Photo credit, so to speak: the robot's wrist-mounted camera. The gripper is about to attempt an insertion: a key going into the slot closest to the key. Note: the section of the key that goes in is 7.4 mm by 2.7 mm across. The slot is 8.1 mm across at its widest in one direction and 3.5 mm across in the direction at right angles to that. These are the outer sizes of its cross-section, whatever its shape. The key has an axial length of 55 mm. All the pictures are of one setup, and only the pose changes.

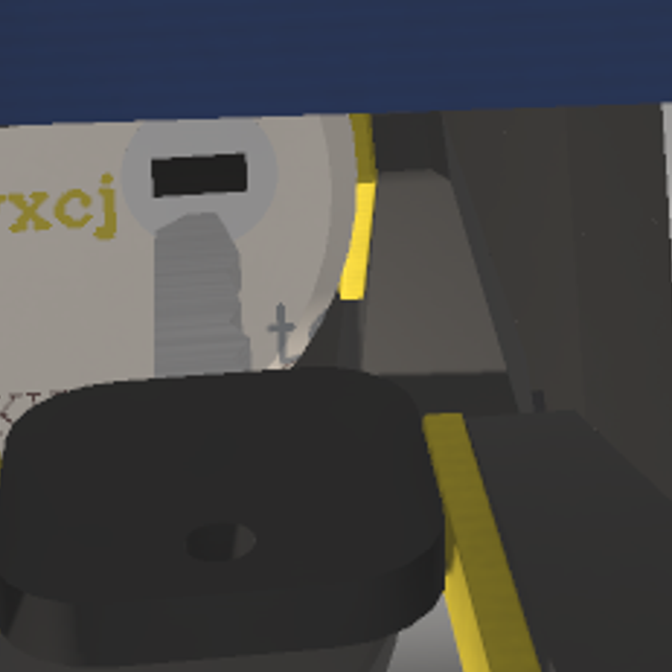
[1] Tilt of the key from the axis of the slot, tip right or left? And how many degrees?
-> 0.0 degrees
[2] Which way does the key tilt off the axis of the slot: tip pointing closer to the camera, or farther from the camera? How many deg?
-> 0.0 degrees
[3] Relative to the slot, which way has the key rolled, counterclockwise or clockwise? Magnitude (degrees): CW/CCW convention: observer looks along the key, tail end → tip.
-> 0.0 degrees
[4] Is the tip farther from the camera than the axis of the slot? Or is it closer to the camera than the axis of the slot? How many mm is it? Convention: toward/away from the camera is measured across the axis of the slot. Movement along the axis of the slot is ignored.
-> 0.0 mm
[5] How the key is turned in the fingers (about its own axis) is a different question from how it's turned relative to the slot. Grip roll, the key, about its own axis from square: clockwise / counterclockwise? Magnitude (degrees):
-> 0.0 degrees
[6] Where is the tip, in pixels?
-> (202, 229)

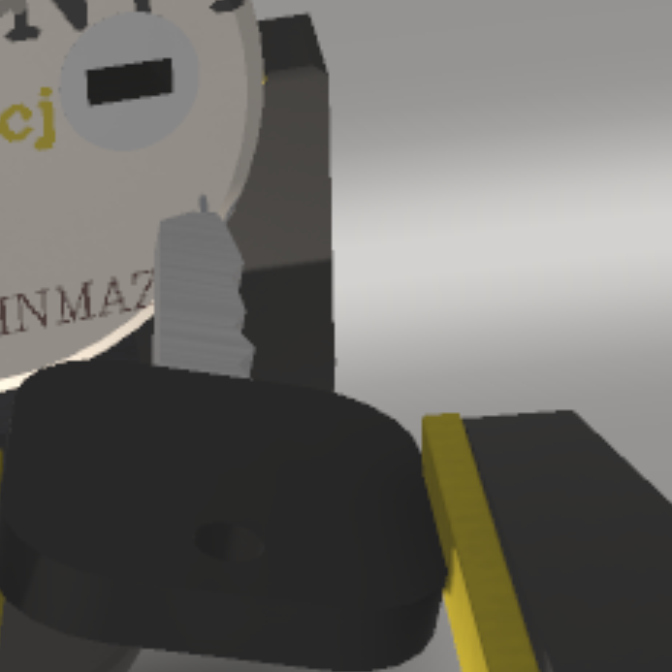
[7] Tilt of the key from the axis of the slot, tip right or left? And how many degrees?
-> Right, 15.4 degrees
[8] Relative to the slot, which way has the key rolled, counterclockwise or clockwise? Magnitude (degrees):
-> Clockwise, 13.3 degrees
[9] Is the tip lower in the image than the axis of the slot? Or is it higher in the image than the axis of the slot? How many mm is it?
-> Lower, 3.4 mm
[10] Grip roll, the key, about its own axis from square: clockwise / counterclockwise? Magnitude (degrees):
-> Clockwise, 13.3 degrees
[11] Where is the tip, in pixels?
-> (203, 229)

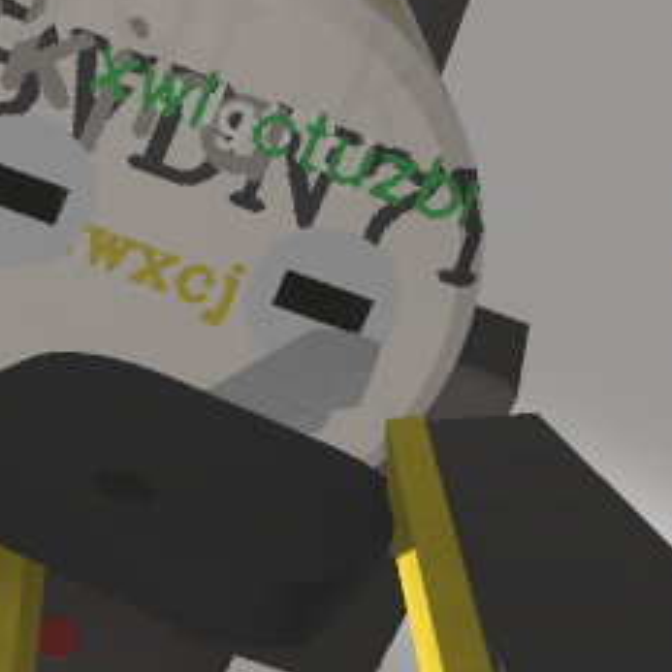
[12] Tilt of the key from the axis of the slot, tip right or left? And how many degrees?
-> Right, 18.5 degrees
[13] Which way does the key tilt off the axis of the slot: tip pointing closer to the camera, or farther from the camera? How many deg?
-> Farther, 19.2 degrees
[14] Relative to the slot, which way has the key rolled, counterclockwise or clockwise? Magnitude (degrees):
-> Counterclockwise, 6.3 degrees
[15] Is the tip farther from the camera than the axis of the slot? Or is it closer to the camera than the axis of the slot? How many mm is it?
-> Closer, 0.5 mm
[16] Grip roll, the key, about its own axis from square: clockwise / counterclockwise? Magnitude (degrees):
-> Clockwise, 22.1 degrees
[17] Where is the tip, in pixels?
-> (364, 354)

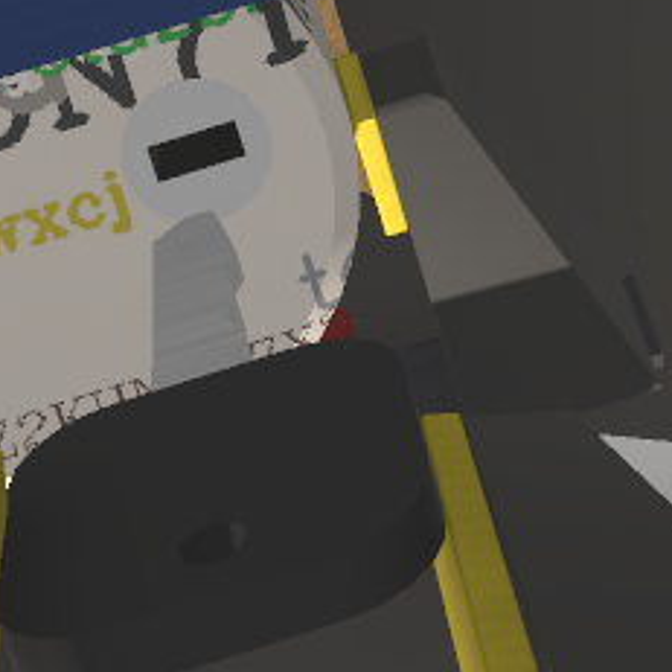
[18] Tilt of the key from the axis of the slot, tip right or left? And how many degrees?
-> 0.0 degrees
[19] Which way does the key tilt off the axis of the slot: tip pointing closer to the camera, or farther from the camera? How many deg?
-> 0.0 degrees
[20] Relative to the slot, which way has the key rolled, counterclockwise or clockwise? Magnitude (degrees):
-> 0.0 degrees
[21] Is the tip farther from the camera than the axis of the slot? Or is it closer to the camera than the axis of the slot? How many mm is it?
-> Farther, 0.1 mm
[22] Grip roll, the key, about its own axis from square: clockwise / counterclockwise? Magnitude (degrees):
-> Counterclockwise, 14.1 degrees
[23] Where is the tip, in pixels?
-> (202, 229)
